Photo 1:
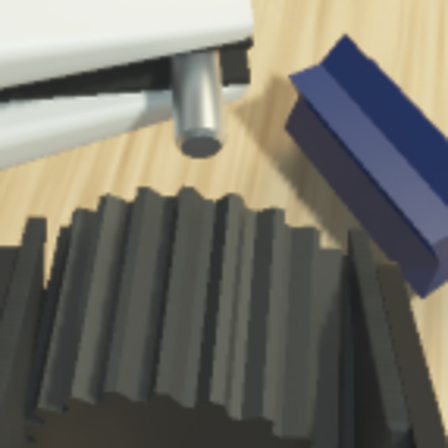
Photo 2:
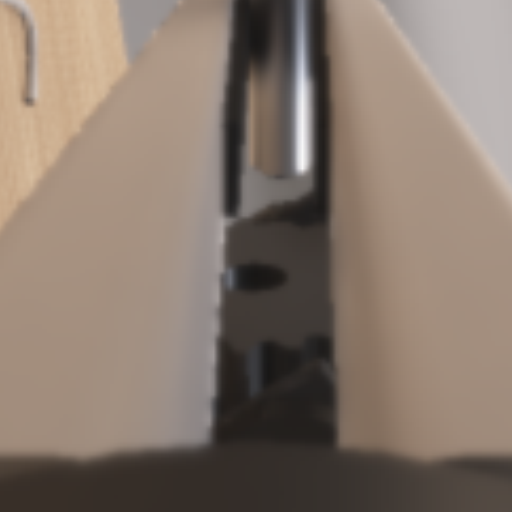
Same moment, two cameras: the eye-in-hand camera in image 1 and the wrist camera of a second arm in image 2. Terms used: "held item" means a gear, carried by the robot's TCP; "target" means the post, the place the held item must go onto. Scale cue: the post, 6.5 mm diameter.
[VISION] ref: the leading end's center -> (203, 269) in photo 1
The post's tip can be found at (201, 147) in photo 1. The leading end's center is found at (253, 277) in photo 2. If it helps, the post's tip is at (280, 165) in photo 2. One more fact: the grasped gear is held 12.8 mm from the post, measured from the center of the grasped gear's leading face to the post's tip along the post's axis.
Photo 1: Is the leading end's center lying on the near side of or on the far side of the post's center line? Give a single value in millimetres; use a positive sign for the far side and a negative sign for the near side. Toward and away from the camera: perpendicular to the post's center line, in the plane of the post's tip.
3
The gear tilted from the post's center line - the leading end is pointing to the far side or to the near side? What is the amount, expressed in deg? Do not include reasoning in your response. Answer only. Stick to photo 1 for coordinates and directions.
Far side, 1°
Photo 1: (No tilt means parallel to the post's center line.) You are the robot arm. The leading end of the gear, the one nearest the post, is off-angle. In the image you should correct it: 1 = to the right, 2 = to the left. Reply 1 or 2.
2
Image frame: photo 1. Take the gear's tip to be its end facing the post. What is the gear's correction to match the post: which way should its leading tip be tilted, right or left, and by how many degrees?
Left, 11 degrees
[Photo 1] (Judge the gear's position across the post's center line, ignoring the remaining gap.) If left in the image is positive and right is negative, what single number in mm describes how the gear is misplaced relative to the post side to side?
+1 mm
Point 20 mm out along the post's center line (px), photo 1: (214, 324)
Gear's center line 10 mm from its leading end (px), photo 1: (193, 364)
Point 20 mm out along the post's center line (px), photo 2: (281, 332)
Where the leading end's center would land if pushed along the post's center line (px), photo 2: (252, 168)
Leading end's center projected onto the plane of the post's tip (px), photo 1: (196, 160)
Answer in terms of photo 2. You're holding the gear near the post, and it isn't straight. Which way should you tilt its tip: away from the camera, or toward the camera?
toward
